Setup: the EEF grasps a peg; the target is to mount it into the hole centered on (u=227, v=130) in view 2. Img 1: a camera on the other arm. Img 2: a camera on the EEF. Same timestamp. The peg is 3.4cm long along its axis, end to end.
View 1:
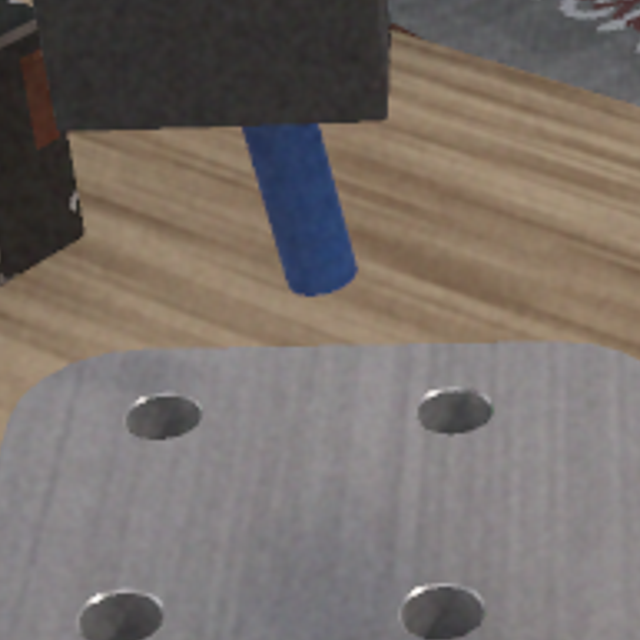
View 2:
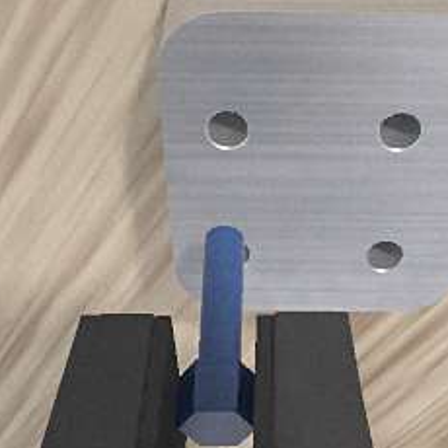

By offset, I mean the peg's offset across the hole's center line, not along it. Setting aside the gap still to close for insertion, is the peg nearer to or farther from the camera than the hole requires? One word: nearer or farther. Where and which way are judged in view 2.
farther
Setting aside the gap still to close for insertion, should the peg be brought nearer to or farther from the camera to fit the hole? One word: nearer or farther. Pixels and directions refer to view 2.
nearer
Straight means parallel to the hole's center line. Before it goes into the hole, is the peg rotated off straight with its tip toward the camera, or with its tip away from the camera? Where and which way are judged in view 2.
It's rotated with its tip toward the camera.
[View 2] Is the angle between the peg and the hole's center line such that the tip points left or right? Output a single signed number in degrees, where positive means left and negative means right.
1
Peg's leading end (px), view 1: (322, 275)
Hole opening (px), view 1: (453, 410)
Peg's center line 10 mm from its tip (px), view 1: (293, 171)
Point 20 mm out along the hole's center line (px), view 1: (440, 210)
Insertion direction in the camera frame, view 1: [0.01, 0.77, 0.64]
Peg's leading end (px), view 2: (224, 239)
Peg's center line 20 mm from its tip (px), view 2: (220, 345)
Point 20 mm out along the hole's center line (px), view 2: (222, 210)
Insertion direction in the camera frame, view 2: [0.00, -0.73, 0.68]
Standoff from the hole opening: 13.9 mm
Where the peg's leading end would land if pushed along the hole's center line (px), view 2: (228, 184)
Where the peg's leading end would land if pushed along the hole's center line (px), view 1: (336, 411)
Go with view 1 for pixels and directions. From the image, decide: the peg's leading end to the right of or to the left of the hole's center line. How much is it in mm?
10.2 mm left
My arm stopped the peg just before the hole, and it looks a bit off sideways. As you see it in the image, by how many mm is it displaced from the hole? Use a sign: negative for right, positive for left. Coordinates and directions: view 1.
+10.2 mm
